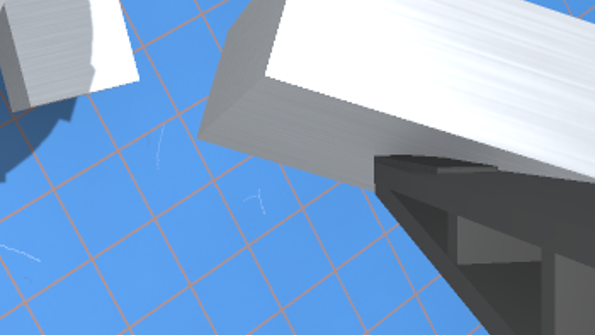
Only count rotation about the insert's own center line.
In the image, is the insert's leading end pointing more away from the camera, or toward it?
Away

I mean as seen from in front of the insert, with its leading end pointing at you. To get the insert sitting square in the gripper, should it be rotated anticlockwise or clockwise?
Clockwise

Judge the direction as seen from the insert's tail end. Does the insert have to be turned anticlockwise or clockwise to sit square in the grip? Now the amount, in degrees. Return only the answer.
Anticlockwise, 17°

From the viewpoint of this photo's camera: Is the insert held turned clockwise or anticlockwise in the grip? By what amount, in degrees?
Clockwise, 17°

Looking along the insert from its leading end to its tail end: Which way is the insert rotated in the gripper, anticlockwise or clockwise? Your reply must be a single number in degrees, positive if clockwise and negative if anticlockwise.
-17
